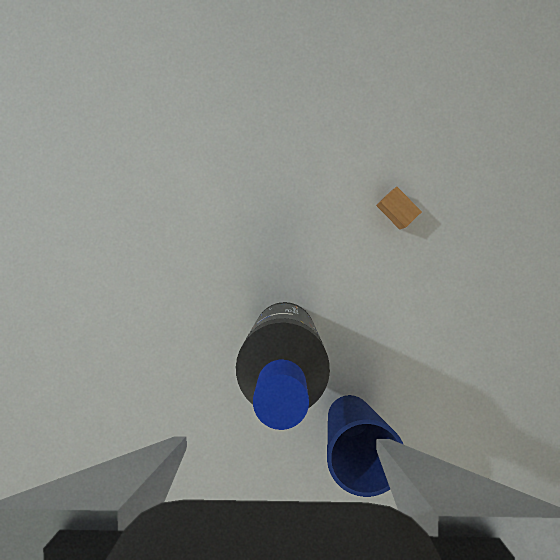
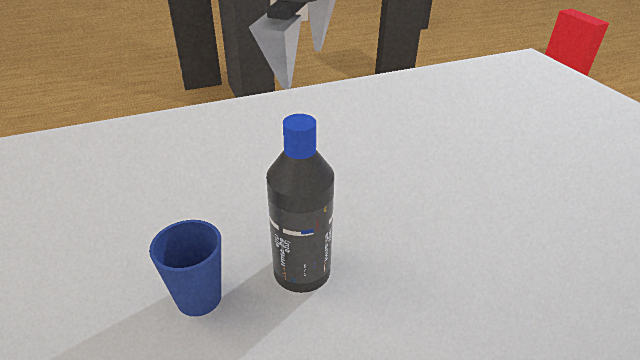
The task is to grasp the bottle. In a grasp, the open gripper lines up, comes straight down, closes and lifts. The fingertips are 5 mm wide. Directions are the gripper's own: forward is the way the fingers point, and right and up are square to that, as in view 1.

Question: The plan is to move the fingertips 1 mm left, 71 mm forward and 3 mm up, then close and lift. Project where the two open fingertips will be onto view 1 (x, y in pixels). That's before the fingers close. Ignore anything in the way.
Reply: (221, 372) and (343, 373)

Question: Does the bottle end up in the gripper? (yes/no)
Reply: yes

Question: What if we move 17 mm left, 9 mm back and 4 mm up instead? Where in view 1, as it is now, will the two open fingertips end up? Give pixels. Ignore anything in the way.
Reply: (127, 443) and (330, 446)

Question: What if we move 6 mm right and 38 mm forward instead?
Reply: (222, 401) and (368, 403)

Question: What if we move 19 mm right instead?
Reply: (239, 442) and (431, 444)
